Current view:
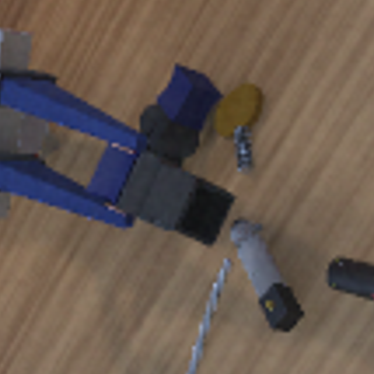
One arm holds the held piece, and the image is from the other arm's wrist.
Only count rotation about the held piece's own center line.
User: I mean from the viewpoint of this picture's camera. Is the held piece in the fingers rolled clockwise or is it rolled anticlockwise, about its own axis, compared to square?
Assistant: Clockwise

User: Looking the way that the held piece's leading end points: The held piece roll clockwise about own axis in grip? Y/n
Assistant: No
